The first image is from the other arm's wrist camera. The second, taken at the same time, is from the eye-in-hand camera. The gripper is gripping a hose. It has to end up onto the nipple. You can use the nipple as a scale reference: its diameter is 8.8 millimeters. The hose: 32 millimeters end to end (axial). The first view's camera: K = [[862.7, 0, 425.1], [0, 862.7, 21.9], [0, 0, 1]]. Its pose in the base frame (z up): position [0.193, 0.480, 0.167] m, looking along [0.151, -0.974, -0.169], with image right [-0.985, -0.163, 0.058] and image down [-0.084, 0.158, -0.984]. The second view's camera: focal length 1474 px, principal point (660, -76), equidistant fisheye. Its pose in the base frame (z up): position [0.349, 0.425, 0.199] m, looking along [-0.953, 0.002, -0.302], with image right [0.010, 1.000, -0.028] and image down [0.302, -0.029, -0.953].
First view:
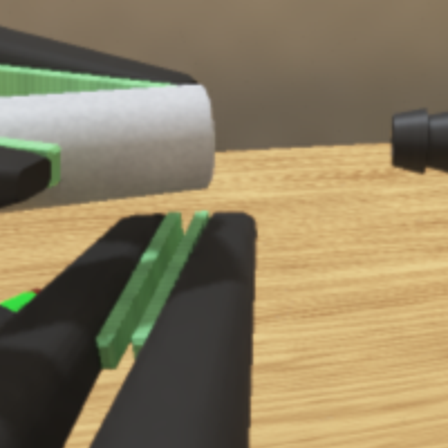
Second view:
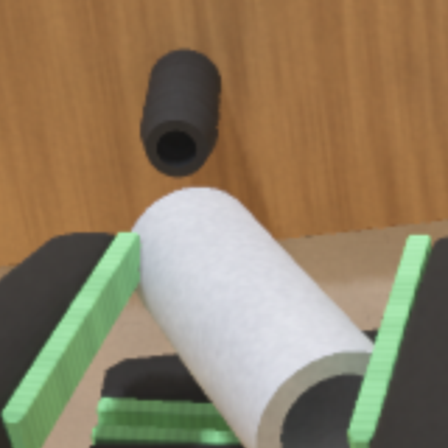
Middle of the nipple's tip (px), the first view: (392, 140)
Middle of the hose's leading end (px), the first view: (203, 136)
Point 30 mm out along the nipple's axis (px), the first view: (158, 132)
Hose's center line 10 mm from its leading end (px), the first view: (120, 144)
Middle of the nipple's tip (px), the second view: (176, 149)
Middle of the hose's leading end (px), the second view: (190, 251)
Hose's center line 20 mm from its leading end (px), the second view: (273, 353)
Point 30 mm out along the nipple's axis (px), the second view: (159, 292)
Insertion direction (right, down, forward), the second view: [-0.24, -0.29, 0.93]
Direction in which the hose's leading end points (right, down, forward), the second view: [-0.59, -0.24, 0.77]
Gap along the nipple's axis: 23.8 mm
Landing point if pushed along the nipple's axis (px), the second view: (200, 142)
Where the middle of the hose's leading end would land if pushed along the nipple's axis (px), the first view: (393, 142)
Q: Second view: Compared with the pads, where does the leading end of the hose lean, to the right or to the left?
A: Left
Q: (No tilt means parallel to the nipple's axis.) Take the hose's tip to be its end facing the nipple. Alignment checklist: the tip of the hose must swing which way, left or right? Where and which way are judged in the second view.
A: right
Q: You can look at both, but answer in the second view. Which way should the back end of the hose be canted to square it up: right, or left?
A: It should be canted left.
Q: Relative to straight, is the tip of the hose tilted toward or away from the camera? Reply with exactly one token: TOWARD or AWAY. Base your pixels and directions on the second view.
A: AWAY
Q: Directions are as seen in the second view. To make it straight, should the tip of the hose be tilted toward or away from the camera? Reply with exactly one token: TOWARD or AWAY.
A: TOWARD
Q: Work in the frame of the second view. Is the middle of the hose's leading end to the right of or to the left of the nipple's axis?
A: Right
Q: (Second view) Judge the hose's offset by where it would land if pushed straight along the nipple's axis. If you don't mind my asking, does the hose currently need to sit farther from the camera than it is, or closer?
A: farther
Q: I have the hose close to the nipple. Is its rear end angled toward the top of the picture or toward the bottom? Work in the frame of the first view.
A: Bottom
